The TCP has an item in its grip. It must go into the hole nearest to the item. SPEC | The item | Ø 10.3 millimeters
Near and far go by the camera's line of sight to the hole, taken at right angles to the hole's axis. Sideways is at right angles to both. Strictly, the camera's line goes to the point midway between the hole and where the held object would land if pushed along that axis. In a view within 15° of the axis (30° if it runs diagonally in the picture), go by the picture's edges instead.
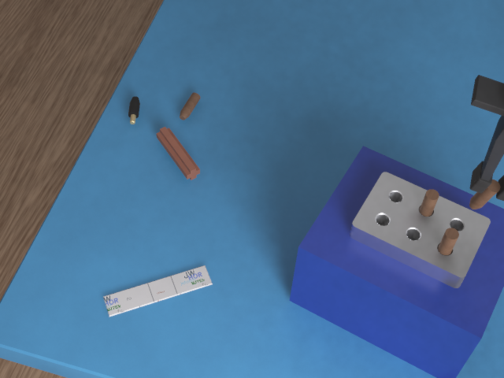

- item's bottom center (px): (473, 205)
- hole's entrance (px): (457, 224)
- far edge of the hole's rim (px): (459, 219)
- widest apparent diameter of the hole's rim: 14 px
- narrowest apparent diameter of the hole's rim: 11 px
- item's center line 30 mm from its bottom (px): (491, 188)
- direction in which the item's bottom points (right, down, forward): [-0.16, 0.45, 0.88]
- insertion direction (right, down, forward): [-0.03, 0.59, 0.80]
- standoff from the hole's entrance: 29 mm
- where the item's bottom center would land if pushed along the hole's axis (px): (463, 227)
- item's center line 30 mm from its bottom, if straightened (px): (484, 181)
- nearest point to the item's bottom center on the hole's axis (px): (467, 203)
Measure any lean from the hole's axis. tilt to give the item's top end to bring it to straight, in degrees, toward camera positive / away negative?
-5°
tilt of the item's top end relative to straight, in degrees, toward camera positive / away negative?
+5°
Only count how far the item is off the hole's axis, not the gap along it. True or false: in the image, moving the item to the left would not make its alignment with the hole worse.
True
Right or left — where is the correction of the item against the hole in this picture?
Left
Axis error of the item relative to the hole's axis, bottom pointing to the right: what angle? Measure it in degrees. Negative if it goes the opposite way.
-11
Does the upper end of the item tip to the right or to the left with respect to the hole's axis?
right
